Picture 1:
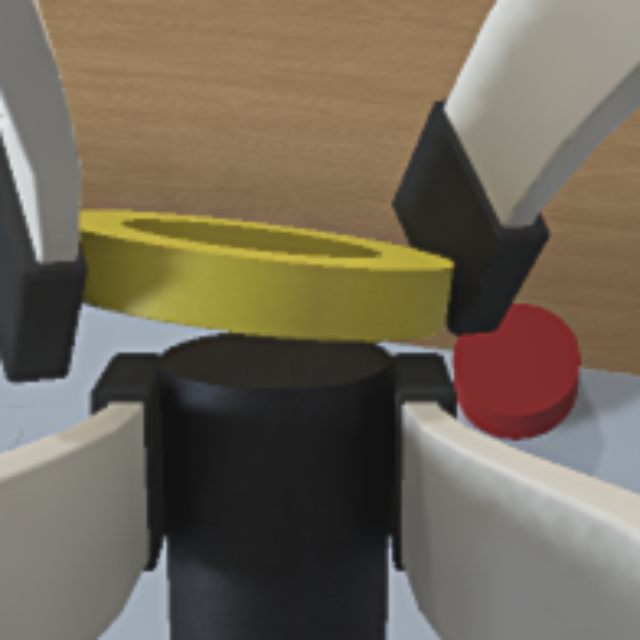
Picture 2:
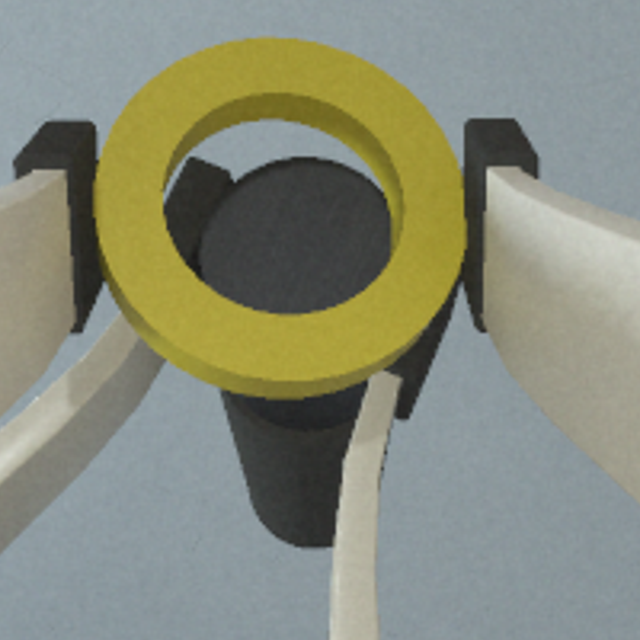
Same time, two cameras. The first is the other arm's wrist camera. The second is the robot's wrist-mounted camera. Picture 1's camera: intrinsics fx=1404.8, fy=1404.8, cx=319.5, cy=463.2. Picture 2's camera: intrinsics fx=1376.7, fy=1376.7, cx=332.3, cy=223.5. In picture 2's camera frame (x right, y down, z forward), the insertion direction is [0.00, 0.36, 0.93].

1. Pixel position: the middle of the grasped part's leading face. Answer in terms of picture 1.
(245, 303)
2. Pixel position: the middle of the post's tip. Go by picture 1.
(275, 356)
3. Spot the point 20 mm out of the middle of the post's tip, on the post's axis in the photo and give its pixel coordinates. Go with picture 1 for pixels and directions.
(273, 172)
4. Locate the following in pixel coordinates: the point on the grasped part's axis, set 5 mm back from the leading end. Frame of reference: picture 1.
(250, 257)
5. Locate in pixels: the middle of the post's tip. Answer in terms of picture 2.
(303, 250)
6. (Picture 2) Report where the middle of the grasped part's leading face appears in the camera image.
(277, 224)
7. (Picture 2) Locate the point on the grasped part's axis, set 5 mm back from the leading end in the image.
(282, 207)
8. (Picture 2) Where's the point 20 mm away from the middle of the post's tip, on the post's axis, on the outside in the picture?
(300, 188)
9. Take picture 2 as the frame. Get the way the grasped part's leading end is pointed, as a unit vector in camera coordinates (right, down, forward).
[-0.15, 0.40, 0.91]
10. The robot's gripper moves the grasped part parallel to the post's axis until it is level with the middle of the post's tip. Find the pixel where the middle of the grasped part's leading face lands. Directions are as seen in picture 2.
(279, 241)
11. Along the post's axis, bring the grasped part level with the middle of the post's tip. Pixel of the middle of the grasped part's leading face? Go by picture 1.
(246, 357)
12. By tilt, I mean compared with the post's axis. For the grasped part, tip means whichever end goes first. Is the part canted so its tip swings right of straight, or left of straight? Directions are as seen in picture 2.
Left
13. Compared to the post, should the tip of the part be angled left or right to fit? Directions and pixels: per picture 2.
Right.
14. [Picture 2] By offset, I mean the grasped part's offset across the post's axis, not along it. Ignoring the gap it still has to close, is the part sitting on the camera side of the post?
No
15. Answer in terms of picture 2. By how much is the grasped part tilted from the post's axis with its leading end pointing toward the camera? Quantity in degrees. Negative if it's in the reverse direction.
1.6
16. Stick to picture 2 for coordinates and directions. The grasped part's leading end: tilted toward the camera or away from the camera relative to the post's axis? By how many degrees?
1.6° toward
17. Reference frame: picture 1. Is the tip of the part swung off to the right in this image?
No.
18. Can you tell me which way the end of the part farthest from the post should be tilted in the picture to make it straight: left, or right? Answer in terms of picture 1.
Left
